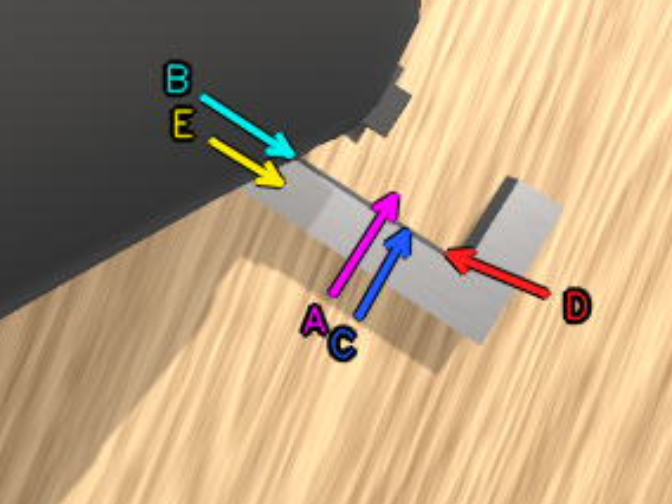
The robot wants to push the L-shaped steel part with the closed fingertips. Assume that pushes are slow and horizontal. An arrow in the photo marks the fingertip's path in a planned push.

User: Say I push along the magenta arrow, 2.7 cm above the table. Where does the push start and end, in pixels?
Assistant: From (332, 293) to (394, 197)

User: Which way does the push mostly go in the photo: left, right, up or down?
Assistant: up

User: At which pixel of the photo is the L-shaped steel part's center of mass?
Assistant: (404, 234)

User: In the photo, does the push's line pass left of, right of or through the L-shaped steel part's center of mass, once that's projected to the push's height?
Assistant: Left of it

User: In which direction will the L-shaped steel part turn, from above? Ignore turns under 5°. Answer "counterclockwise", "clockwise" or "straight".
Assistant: clockwise
